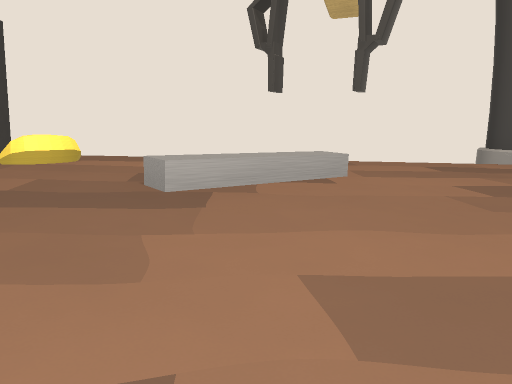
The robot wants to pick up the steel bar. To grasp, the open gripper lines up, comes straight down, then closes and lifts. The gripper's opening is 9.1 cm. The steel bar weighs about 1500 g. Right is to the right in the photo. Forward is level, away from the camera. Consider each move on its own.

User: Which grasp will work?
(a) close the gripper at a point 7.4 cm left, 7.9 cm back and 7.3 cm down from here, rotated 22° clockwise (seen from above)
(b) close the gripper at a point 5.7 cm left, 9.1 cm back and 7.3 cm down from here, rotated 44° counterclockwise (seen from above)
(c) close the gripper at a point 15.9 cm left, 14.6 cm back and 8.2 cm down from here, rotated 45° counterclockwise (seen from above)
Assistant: (a)
